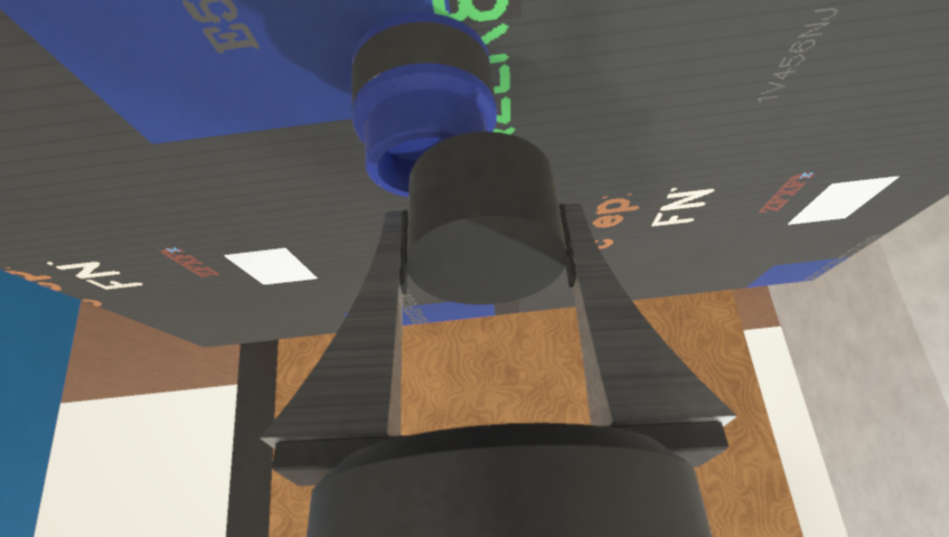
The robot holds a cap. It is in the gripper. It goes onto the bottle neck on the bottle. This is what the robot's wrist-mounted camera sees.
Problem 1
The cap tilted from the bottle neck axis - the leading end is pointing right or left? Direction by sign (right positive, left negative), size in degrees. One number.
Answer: 3
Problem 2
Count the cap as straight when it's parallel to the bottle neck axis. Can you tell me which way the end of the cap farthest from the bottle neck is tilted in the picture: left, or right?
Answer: Left
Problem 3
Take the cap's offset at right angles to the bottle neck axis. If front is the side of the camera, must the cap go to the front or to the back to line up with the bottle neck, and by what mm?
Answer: To the back, 6.2 mm.
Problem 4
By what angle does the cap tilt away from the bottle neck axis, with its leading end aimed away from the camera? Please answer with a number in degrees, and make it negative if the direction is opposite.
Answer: 11
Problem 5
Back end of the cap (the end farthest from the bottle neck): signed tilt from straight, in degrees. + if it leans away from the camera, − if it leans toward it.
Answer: -11°
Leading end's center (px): (481, 185)
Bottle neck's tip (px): (429, 168)
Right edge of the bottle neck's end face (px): (488, 163)
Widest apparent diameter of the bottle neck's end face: 120 px
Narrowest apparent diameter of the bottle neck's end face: 66 px
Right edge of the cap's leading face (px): (553, 181)
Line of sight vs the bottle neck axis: 57 deg
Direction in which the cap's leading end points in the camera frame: [-0.04, -0.84, 0.54]
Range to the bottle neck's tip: 17.2 cm
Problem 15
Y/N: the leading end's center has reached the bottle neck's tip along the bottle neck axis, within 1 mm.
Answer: No
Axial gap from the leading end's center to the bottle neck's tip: 11.7 mm
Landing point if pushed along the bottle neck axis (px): (477, 153)
